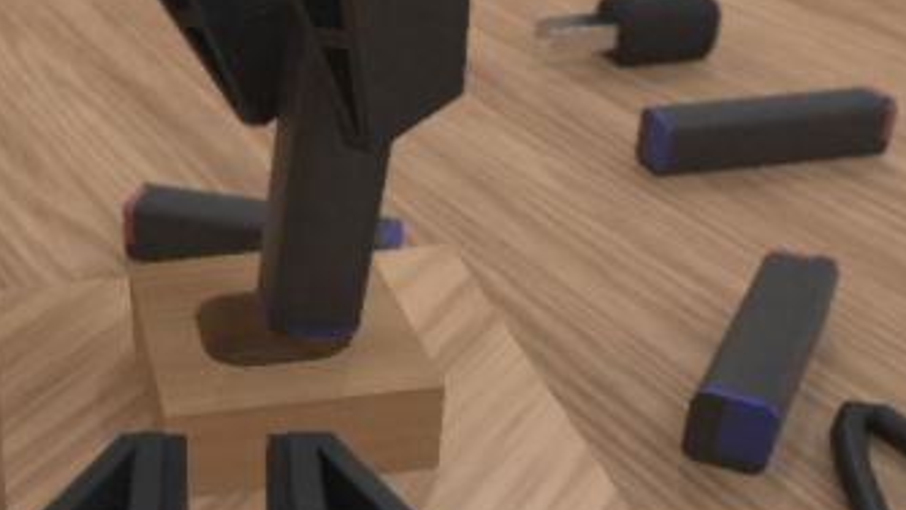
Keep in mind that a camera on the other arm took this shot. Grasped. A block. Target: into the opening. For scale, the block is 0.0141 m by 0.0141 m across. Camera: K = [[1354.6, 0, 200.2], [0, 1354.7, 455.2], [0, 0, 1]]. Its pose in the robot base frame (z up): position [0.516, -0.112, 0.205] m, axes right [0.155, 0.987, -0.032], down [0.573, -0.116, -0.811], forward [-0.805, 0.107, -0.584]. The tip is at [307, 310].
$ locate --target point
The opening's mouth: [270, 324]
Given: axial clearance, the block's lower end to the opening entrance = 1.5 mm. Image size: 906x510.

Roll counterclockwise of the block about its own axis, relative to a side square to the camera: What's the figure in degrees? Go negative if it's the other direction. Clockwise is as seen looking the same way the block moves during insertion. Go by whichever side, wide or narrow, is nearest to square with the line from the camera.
18

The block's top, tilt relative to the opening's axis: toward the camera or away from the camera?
Toward

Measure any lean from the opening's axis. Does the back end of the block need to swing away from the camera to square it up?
Yes

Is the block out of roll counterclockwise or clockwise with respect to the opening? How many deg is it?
Counterclockwise, 1 degree

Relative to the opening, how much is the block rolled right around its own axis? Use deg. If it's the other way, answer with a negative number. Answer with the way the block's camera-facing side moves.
1

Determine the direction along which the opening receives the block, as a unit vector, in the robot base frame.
[0.00, 0.00, -1.00]

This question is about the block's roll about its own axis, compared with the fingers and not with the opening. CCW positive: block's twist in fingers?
-21°

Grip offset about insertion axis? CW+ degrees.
+21°

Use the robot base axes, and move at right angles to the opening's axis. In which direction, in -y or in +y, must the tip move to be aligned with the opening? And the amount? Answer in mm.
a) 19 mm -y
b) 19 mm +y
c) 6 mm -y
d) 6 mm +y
c

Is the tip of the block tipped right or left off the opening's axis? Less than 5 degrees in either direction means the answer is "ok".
Left

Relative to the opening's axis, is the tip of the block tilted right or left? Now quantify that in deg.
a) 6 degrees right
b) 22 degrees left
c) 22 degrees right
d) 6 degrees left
d

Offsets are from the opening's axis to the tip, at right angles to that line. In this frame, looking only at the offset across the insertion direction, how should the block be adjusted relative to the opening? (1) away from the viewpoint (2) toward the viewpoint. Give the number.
2

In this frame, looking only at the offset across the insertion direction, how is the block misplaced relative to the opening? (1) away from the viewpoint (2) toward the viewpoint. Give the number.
1

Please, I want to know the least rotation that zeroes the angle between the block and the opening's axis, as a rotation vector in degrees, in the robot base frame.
[6, -4, 0]

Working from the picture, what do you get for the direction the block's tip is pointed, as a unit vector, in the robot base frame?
[-0.07, -0.10, -0.99]

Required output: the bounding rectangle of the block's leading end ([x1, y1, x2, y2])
[252, 285, 363, 338]

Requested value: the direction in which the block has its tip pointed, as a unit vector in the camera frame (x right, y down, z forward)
[-0.08, 0.78, 0.63]

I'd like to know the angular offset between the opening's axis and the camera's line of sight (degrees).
60 degrees

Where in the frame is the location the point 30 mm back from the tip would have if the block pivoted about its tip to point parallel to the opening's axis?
[310, 120]

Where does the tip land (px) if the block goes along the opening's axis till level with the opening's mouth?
[306, 319]
